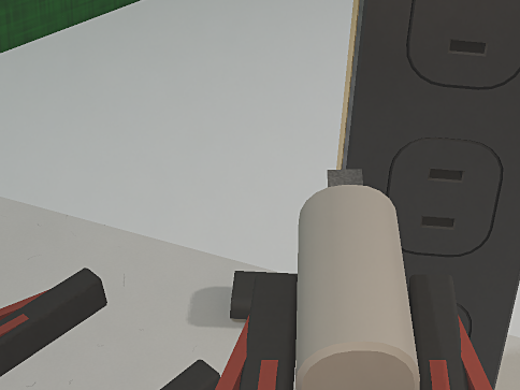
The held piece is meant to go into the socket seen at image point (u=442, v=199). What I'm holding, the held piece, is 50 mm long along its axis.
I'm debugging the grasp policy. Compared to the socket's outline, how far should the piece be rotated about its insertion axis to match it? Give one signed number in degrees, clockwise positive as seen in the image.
5.5°
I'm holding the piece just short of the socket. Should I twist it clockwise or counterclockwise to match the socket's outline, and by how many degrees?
Clockwise, 5.5 degrees.
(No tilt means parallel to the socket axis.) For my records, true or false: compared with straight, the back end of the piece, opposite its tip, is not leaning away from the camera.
False
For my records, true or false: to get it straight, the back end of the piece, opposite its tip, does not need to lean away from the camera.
True
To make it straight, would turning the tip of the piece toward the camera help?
No
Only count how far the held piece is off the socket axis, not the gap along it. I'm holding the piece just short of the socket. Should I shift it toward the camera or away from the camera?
I should shift it away from the camera.
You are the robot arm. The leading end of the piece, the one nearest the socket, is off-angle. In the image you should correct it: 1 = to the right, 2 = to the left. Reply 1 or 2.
1
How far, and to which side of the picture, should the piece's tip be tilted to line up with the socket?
2.2° to the right
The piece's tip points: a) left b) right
a
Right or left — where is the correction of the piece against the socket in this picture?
Right
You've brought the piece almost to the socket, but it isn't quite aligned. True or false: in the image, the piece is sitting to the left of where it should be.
True
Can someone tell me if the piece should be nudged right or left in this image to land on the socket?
It should be nudged right.
